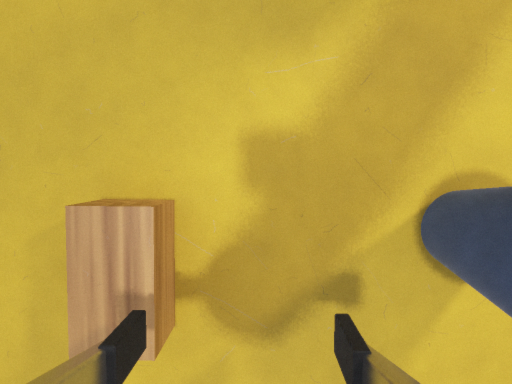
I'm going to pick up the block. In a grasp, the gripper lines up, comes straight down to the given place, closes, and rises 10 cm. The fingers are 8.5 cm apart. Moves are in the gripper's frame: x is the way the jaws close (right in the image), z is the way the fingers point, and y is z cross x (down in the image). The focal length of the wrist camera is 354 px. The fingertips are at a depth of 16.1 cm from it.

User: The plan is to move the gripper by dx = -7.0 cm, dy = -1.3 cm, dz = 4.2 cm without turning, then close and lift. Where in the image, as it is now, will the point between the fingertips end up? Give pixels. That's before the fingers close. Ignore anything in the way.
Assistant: [123, 273]

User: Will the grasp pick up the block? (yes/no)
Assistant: yes

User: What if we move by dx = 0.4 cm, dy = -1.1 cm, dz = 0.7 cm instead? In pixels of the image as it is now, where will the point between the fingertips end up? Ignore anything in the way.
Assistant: [250, 300]

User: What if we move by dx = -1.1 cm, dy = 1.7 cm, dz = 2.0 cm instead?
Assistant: [219, 345]

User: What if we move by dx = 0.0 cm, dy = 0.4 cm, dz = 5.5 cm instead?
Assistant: [245, 296]
